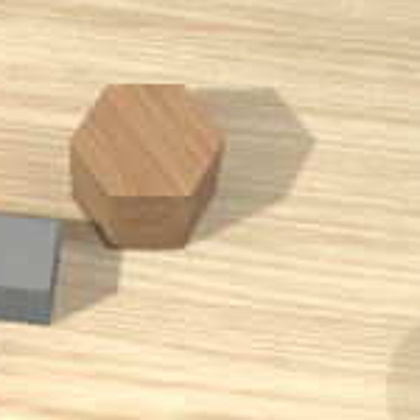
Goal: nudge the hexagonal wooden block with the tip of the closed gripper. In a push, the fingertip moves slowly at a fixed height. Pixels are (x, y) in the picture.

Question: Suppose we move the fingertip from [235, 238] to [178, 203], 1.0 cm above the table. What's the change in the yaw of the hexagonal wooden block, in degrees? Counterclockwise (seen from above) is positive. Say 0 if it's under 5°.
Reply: 0
